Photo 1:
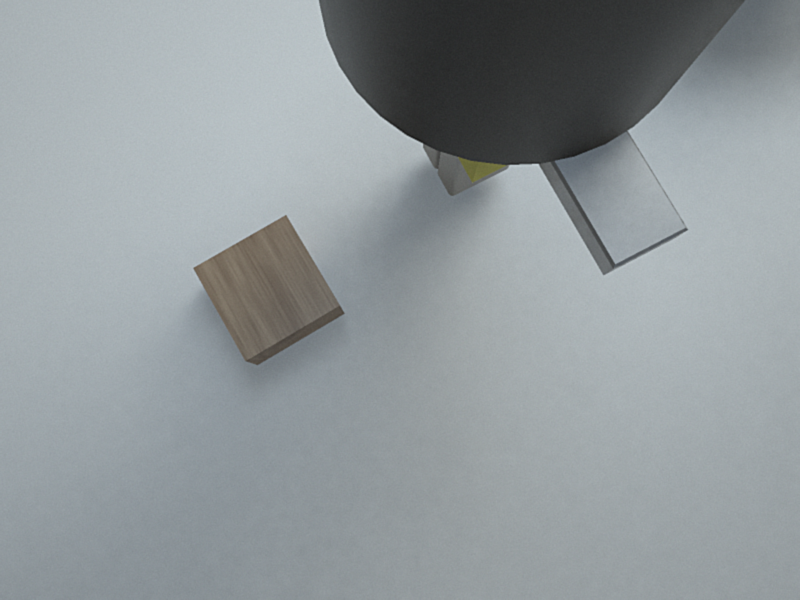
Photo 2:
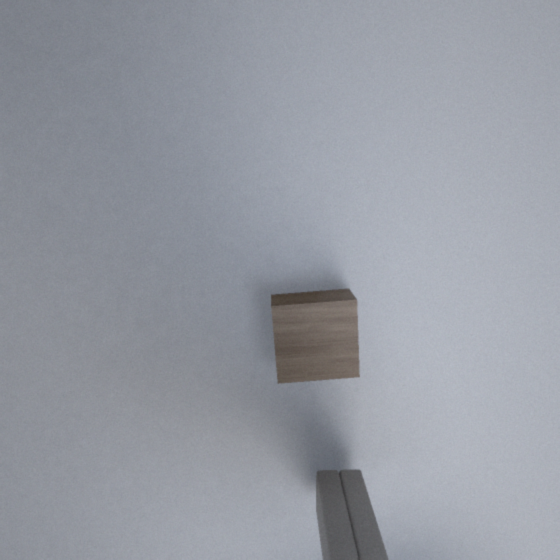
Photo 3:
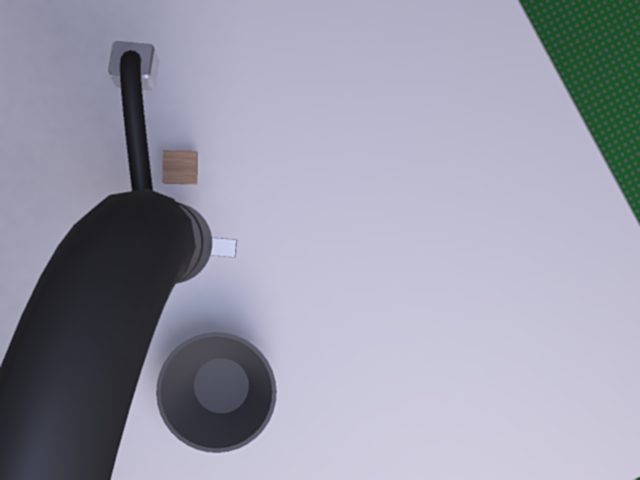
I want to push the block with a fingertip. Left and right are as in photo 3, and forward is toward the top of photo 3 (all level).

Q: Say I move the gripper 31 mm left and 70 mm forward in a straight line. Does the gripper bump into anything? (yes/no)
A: yes
